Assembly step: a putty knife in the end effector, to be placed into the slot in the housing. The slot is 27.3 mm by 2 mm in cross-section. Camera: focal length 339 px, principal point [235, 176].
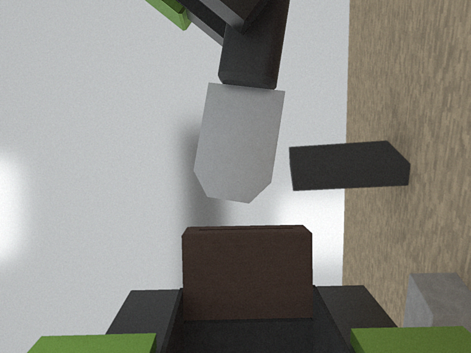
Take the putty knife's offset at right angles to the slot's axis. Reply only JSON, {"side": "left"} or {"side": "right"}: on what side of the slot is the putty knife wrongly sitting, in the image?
{"side": "left"}
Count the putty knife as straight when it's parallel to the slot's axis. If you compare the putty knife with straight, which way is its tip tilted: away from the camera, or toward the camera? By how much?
Toward the camera, 7 degrees
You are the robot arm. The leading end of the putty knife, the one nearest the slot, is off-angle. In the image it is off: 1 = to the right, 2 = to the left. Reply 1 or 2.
2
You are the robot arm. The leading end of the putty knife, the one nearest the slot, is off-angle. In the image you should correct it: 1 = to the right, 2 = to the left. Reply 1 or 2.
1
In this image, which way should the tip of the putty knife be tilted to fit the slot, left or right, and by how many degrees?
Right, 10 degrees
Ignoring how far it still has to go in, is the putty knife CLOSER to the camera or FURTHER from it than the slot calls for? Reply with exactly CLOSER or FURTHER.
FURTHER
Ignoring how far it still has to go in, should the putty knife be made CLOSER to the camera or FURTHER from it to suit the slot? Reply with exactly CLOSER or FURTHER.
CLOSER
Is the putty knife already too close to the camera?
No
